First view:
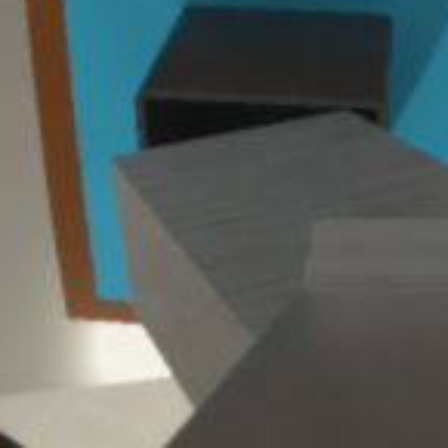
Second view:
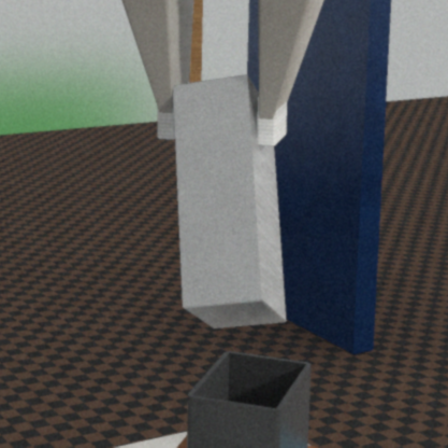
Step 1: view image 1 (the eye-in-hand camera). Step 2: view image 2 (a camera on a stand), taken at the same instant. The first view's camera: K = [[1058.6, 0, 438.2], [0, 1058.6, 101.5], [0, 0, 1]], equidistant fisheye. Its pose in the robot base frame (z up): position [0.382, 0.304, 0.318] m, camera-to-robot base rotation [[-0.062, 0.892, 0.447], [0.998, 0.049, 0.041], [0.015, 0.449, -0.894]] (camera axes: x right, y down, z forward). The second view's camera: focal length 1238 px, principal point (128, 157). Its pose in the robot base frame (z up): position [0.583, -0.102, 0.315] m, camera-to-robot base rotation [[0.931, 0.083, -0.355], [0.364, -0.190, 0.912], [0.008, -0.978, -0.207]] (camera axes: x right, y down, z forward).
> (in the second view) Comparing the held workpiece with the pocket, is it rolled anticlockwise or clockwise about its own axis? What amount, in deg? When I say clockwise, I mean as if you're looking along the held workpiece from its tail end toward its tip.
4 degrees anticlockwise
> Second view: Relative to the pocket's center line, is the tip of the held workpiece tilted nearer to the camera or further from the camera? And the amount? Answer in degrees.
30 degrees nearer
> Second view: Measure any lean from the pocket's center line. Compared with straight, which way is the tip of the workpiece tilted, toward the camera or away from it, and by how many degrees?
Toward the camera, 30°
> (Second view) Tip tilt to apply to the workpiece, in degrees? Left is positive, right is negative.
+5°
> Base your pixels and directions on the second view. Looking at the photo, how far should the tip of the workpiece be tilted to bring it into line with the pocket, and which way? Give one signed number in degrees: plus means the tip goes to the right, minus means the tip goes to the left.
-5°
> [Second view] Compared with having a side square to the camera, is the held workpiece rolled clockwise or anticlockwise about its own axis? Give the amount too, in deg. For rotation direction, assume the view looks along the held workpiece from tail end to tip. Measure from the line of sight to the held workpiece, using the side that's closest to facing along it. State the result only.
13 degrees clockwise
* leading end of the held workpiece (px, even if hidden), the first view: (240, 210)
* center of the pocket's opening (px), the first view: (260, 173)
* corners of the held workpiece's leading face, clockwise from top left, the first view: (112, 158), (344, 112), (356, 255), (136, 309)
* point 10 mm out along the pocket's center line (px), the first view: (252, 202)
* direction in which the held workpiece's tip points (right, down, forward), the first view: [-0.48, -0.21, 0.85]
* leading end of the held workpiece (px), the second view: (236, 315)
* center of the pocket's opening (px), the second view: (251, 379)
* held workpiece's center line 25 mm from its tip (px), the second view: (232, 243)
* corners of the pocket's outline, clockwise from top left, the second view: (229, 352), (306, 363), (276, 408), (192, 395)
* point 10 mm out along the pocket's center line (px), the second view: (252, 351)
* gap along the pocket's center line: 21.8 mm
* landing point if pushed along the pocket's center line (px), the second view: (234, 376)
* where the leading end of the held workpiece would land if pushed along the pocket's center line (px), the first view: (258, 144)
